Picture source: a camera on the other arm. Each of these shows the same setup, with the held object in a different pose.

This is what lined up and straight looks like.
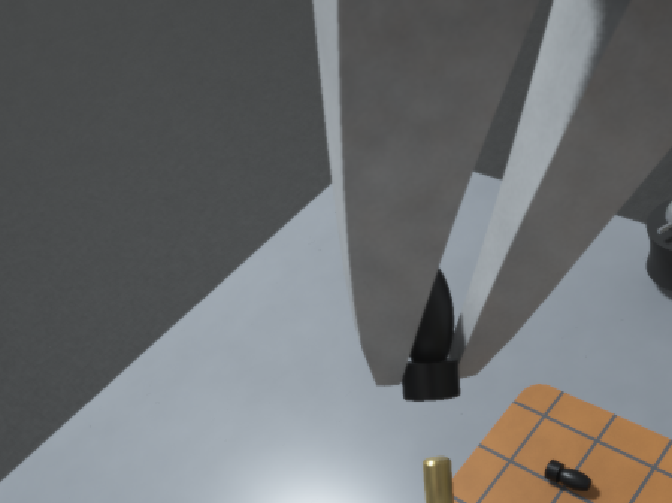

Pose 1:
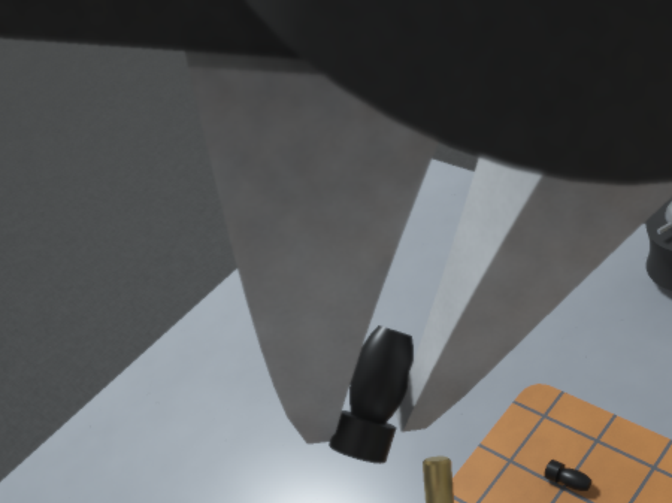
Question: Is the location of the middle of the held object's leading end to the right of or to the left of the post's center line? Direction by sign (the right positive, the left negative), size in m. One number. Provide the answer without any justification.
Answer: -0.0175
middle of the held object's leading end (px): (357, 454)
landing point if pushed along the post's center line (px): (358, 469)
